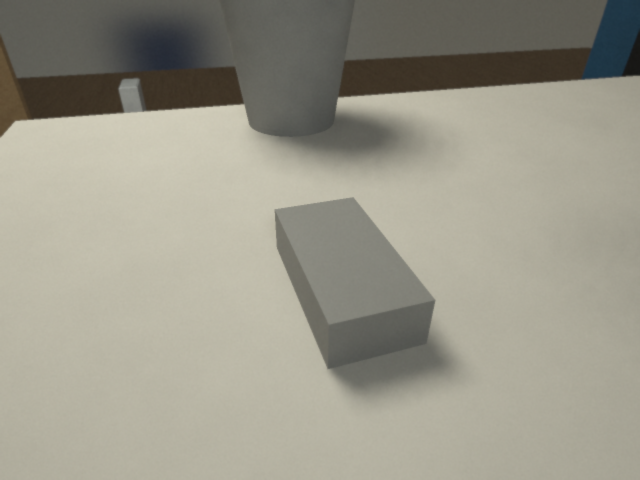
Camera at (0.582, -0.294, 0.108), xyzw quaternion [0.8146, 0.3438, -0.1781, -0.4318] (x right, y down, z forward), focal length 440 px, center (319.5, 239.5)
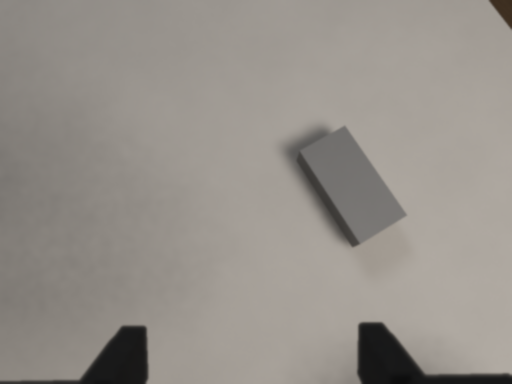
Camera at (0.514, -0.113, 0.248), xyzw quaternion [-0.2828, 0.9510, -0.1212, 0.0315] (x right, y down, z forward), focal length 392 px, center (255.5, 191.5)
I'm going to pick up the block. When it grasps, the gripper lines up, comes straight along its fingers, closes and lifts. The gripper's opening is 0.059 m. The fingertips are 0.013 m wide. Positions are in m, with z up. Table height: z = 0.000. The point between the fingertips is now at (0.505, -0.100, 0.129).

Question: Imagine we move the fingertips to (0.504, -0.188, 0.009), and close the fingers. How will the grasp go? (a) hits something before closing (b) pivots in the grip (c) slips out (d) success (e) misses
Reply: a

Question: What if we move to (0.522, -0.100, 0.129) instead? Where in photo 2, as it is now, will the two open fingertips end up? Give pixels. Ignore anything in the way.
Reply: (101, 318) and (306, 315)

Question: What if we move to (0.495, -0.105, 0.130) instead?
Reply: (189, 356) and (399, 353)
